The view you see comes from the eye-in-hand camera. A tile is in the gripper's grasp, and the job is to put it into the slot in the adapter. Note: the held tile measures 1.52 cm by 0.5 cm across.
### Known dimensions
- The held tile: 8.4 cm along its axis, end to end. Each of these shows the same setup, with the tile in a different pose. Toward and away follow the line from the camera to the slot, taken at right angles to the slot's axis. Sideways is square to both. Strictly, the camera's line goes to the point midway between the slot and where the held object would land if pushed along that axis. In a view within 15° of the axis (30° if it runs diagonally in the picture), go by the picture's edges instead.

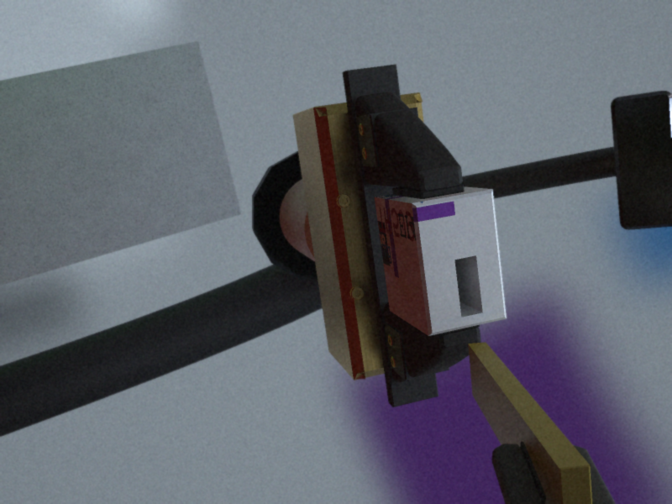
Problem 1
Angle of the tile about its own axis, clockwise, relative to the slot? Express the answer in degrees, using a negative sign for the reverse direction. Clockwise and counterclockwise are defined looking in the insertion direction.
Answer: 3
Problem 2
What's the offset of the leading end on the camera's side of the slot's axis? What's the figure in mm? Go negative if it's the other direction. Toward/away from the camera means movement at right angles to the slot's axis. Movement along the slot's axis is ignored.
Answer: -14.4
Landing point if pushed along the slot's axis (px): (477, 367)

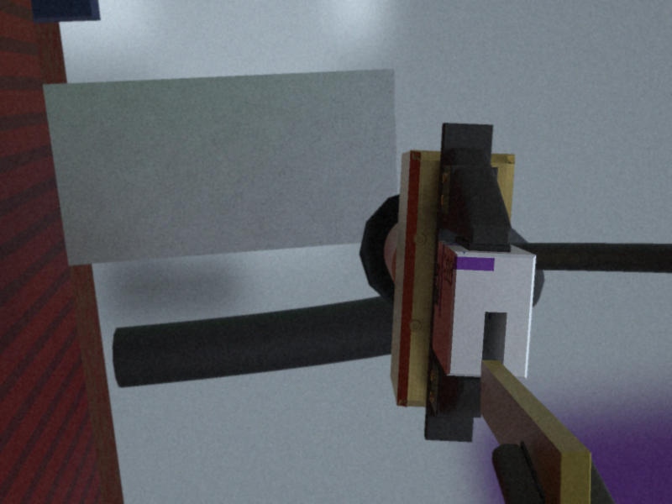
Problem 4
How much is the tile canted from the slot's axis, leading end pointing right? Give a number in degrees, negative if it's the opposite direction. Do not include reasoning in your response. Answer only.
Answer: 2
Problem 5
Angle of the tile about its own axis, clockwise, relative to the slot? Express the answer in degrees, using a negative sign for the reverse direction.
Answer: -2
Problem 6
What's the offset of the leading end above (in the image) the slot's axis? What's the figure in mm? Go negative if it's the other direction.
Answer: -11.1
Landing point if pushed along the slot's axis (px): (481, 375)

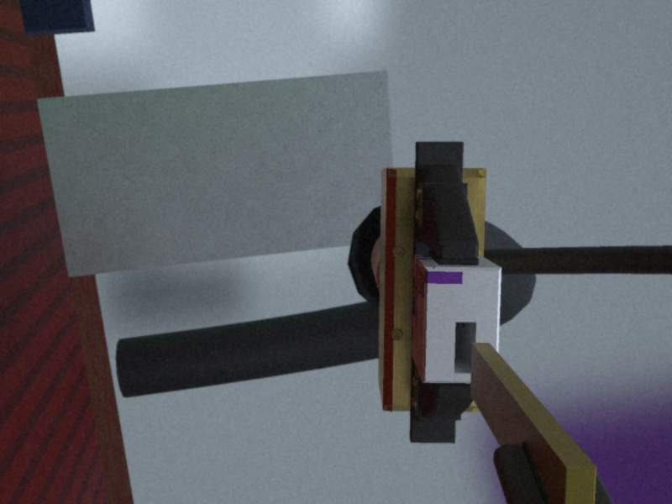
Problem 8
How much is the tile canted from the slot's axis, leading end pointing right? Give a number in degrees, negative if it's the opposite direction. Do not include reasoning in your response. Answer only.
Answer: 0
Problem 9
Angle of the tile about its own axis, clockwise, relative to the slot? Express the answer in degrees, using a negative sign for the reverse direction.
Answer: 0
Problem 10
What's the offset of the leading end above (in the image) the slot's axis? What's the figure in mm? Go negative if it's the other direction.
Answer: 0.0
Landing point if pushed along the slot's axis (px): (465, 347)

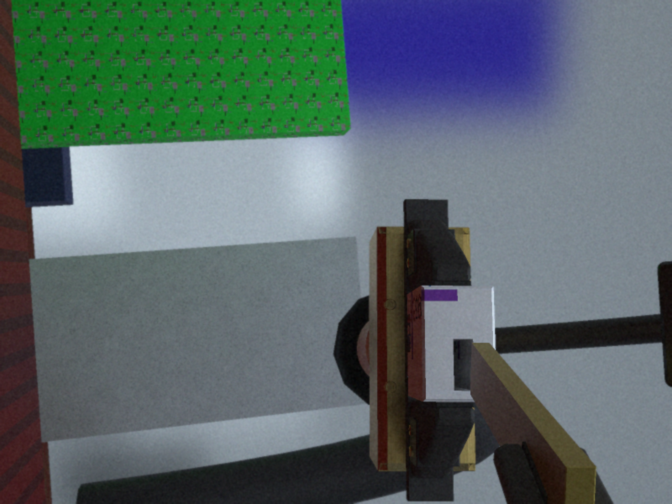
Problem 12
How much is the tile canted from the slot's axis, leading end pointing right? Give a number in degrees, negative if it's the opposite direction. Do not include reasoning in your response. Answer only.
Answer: 3
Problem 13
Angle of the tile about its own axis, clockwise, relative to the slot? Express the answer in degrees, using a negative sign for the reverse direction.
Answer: 0
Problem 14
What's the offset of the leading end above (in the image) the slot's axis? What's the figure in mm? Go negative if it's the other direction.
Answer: -0.7
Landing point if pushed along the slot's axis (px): (459, 366)

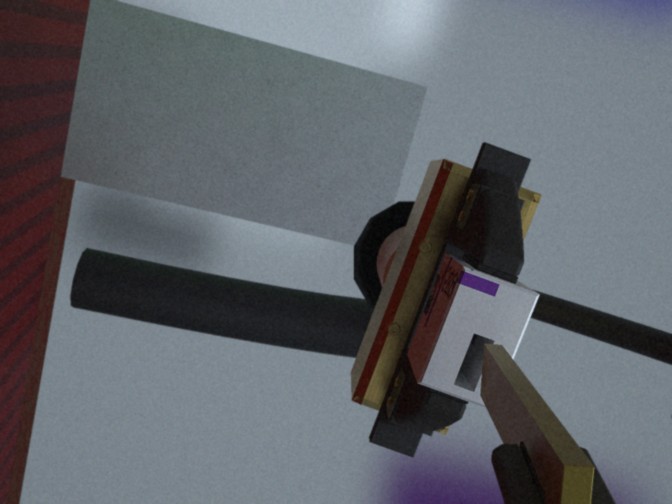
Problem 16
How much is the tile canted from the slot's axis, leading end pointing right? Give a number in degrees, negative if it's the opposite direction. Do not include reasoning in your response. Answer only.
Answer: 3
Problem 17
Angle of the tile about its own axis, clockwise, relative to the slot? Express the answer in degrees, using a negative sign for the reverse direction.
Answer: -17
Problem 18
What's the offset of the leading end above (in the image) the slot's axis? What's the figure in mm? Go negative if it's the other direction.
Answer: 0.2
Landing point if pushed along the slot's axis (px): (485, 362)

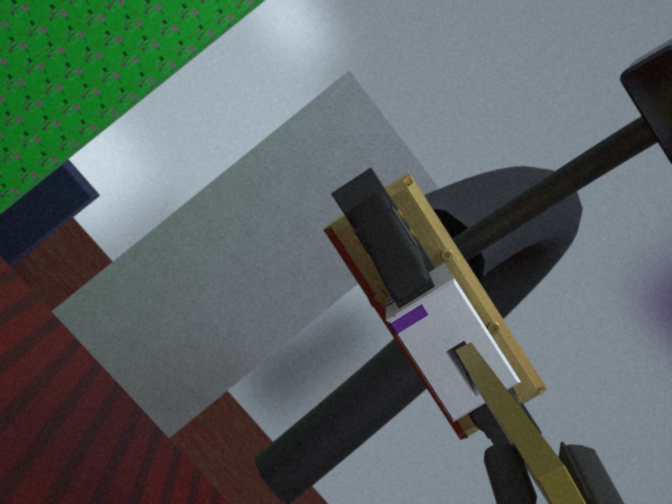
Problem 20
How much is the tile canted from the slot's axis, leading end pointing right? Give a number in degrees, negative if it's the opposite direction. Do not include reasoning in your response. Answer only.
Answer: -3
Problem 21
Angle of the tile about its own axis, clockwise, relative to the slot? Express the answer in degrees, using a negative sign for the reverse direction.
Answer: 3
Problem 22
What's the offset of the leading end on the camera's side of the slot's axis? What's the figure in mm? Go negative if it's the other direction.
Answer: 3.0
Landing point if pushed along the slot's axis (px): (470, 357)

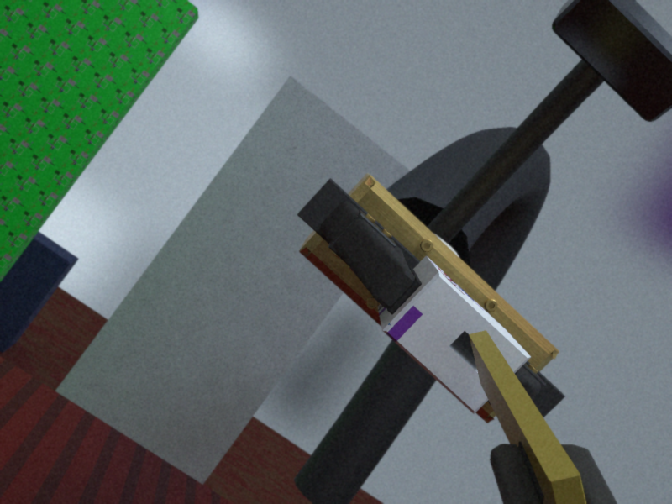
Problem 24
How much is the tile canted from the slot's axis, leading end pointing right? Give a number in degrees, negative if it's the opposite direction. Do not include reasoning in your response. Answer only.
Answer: 1
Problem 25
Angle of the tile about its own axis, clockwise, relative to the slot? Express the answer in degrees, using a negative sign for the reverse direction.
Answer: 33
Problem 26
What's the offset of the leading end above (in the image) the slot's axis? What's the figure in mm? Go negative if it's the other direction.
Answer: 2.2
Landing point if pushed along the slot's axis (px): (478, 349)
